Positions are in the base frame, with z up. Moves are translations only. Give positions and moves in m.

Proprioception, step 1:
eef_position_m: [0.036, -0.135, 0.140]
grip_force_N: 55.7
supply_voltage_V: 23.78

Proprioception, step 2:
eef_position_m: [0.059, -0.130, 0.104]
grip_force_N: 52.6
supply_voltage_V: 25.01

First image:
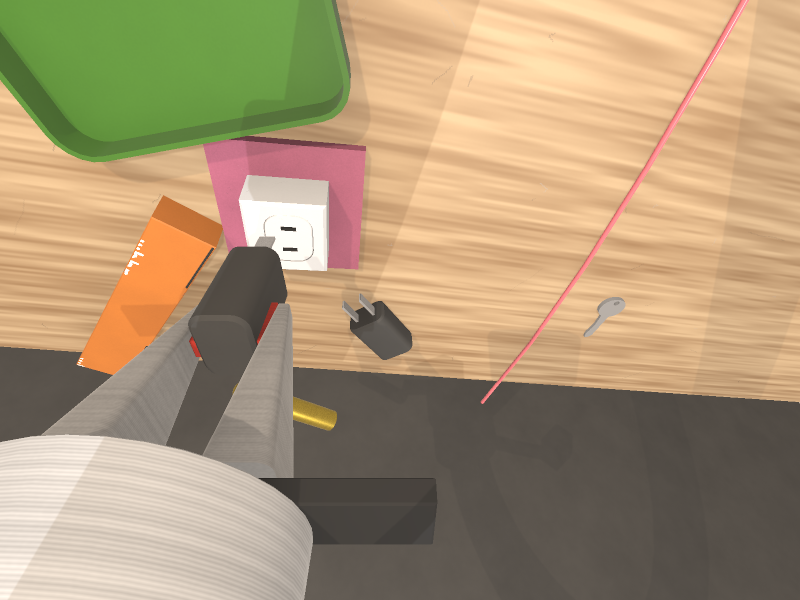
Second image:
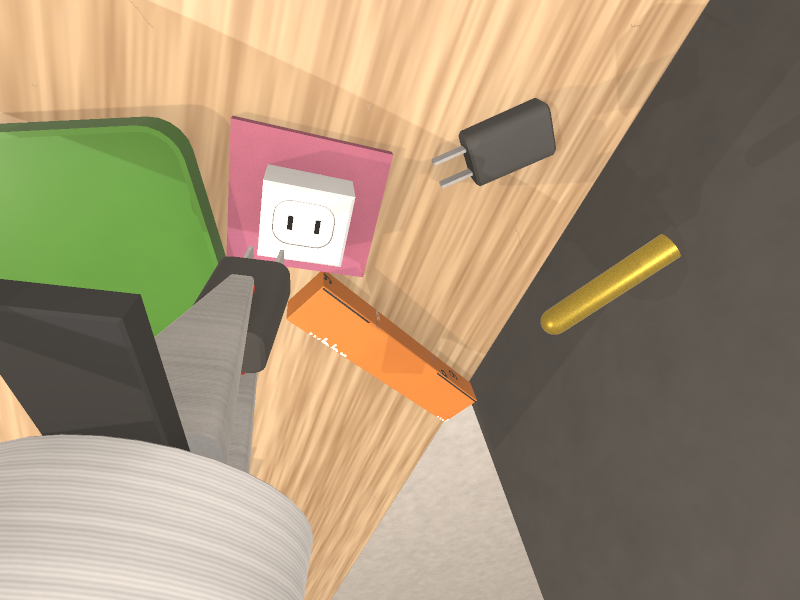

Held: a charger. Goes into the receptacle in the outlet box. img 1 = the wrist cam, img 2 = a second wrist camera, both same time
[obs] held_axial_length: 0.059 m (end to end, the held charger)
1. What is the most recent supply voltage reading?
25.01 V
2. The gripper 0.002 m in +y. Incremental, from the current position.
[0.000, 0.002, 0.000]
